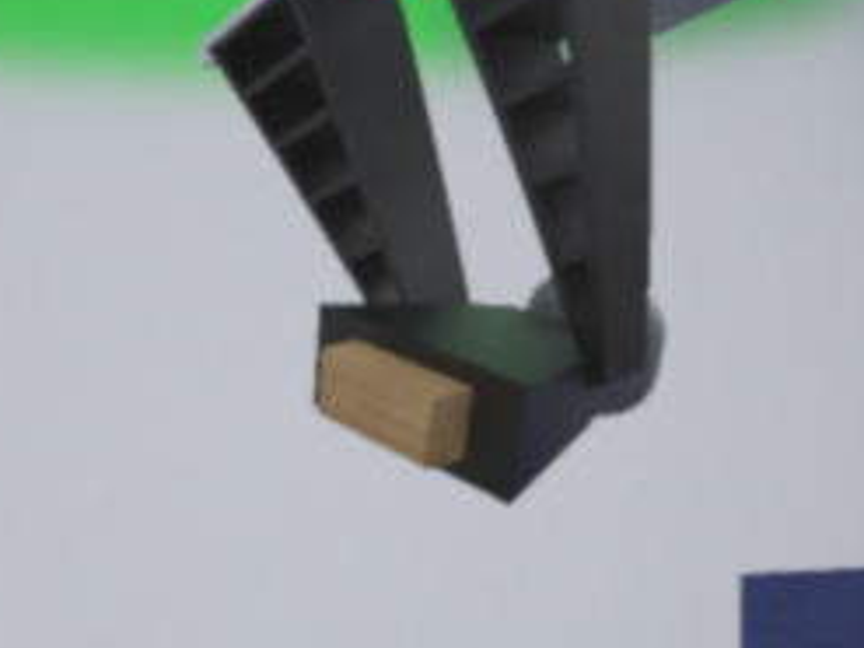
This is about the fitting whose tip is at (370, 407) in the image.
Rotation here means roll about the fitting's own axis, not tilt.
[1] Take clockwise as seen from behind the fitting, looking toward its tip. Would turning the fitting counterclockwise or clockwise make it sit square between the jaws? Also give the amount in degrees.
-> 28° clockwise
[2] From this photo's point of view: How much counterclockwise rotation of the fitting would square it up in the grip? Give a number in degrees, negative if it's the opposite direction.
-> 28
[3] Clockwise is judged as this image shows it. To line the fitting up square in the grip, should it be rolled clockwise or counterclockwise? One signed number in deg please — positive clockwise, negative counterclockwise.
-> -28
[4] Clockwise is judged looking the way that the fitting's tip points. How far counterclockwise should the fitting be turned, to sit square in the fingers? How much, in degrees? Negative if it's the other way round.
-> -28
